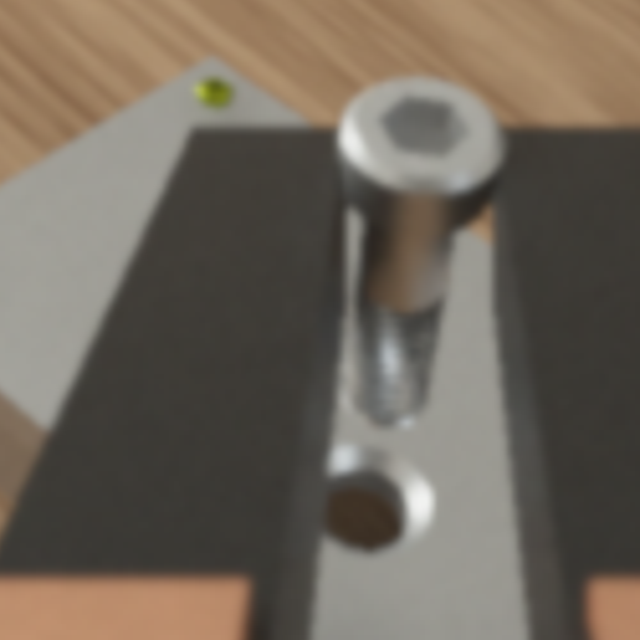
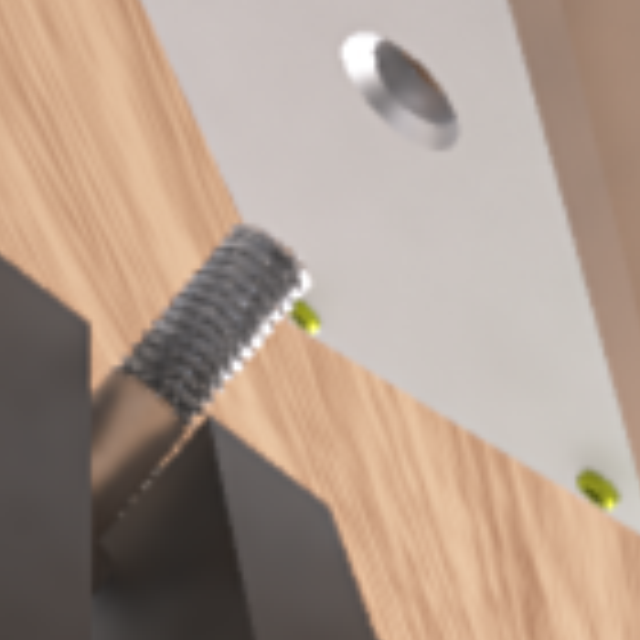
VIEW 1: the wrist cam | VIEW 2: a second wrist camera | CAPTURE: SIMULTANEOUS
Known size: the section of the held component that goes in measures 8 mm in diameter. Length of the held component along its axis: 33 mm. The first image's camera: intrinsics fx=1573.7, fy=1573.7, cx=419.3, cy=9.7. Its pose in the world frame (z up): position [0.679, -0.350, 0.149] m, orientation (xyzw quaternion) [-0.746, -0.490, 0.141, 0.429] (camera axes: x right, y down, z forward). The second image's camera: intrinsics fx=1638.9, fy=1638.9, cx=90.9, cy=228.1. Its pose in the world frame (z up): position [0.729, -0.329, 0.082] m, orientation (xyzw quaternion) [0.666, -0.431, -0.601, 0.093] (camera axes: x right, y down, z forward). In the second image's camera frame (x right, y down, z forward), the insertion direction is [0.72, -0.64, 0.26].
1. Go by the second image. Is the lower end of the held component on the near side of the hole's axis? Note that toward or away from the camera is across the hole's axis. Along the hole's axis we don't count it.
Yes
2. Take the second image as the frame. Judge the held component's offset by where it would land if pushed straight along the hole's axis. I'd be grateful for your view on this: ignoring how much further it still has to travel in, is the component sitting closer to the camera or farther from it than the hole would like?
closer
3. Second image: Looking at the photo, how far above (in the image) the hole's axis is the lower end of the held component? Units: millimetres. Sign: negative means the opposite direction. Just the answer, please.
-3
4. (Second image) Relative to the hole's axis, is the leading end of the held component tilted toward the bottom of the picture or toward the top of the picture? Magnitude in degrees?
Up, 7°
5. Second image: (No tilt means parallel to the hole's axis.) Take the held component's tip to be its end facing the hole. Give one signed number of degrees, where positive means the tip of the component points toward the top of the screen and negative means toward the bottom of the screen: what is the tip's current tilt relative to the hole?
7
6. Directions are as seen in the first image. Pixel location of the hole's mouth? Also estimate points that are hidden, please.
(367, 499)
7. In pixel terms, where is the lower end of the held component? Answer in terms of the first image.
(384, 394)
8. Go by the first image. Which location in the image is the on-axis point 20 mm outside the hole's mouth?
(409, 368)
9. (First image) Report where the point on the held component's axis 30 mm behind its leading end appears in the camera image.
(419, 156)
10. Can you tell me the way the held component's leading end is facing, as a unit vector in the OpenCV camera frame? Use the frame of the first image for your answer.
[-0.10, 0.77, 0.64]
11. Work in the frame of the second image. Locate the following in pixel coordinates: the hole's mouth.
(401, 93)
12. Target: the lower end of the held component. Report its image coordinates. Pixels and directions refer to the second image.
(272, 254)
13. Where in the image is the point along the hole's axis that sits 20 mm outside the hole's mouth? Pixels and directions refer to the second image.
(237, 243)
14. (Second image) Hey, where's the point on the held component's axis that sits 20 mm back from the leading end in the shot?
(116, 440)
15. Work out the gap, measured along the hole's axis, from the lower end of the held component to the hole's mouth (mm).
19 mm
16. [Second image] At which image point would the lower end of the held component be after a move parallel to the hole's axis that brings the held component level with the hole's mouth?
(430, 106)
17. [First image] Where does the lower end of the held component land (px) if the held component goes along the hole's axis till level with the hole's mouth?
(345, 520)
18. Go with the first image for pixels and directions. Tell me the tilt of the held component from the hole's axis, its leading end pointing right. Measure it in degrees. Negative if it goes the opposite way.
+5
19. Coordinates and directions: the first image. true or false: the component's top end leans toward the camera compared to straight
true
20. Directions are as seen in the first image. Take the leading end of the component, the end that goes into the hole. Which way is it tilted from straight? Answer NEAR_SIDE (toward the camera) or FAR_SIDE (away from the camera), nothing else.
FAR_SIDE
